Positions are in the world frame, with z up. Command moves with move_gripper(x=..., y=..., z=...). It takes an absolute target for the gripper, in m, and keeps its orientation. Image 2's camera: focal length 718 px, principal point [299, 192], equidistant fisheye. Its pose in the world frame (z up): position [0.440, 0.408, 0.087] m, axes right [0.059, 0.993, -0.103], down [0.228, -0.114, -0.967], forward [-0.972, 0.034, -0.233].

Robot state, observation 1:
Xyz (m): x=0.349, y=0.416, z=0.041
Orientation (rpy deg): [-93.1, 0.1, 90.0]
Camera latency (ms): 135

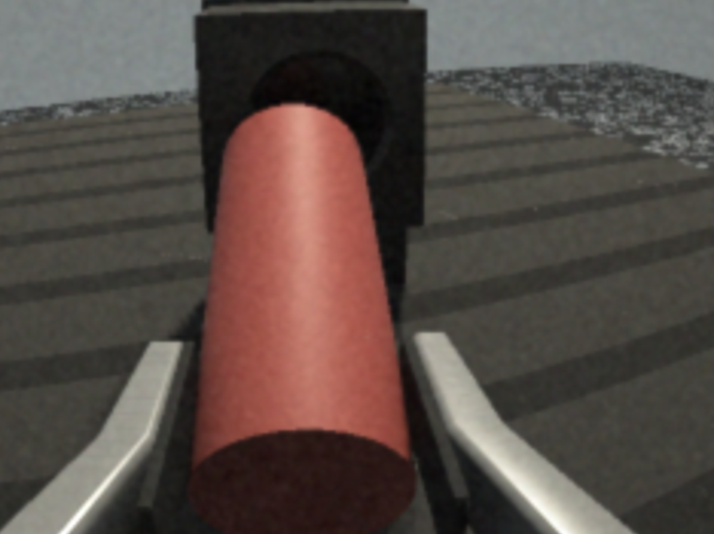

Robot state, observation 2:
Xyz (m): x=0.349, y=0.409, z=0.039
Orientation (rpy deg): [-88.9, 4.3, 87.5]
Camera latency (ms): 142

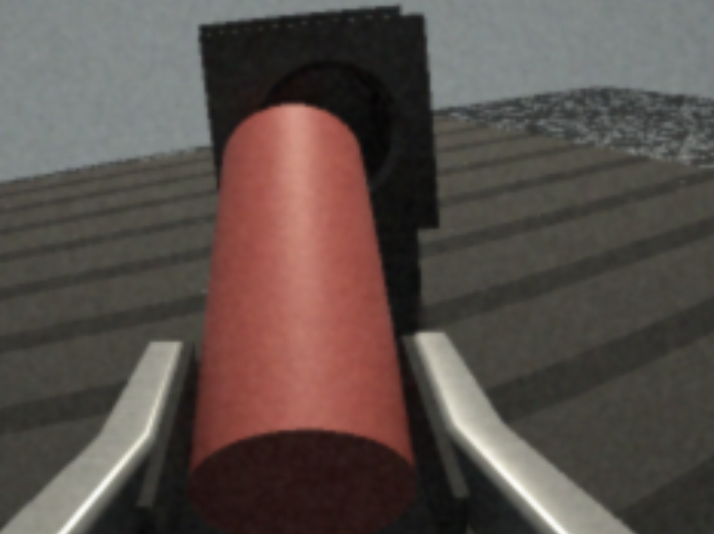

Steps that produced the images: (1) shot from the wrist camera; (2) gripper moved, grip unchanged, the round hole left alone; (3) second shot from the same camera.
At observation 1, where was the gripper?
x=0.349, y=0.416, z=0.041
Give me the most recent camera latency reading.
142 ms
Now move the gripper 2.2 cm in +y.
move_gripper(x=0.349, y=0.431, z=0.039)
